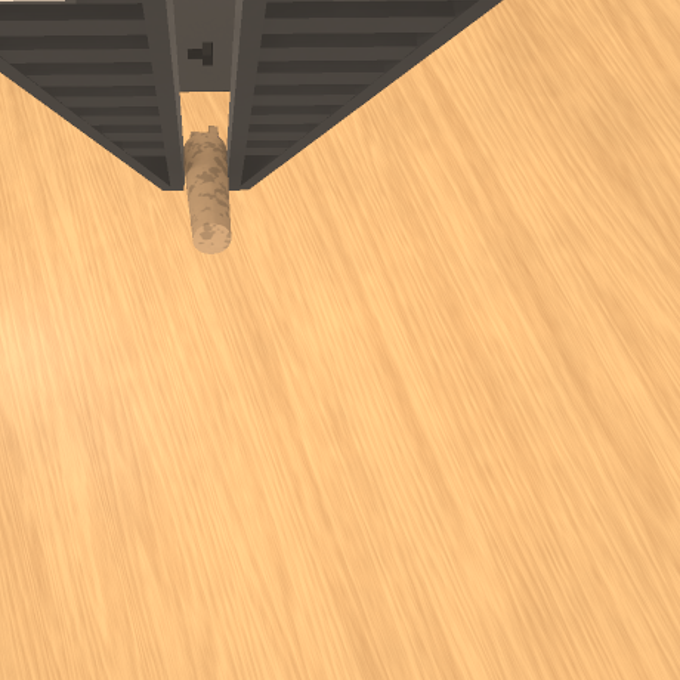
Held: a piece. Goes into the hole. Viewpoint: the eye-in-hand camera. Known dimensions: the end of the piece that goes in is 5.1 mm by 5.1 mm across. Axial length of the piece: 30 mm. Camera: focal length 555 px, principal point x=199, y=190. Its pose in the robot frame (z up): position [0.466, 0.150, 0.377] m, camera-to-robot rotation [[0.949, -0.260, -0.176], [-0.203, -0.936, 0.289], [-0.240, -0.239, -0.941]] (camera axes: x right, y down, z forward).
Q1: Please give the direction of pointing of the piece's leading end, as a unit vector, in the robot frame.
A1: [-0.02, 0.80, -0.60]
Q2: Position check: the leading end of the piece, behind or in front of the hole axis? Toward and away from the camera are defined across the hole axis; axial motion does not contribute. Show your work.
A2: Leading end at x=203, y=136, hole at x=200, y=54
Gap along the axis ≈ 29.6 mm
Pushed straight in, it lands at x=200, y=71
Its miss has a component of 17.2 px away from the viewer
Scale that way ≈ 3.92 px/mm
Offset = 17.2 / 3.92 = 4.4 mm
Answer: behind
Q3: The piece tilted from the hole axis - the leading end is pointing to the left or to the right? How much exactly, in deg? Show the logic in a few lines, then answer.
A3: Leading end at x=203, y=136
30 mm back along its center line: x=211, y=237
If it were straight, that would be at x=207, y=237
The difference has a component of 4.5 px to the right
At about 6.44 px/mm, that's 4.5 / 6.44 = 0.7 mm
Its rear end leans asin(0.7 / 30) = 1° that way, so its leading end points to the left
Answer: left, 1°
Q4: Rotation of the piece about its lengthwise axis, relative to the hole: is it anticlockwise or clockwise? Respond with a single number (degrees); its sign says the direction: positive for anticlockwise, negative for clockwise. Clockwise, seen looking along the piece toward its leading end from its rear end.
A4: -7
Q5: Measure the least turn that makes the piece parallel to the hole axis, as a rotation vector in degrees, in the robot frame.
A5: [0, -1, -1]
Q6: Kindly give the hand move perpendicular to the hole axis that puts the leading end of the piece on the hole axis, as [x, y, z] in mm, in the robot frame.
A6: [1.4, 2.5, 3.3]
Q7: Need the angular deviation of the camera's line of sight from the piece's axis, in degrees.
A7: 32°
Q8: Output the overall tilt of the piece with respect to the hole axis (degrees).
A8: 1°
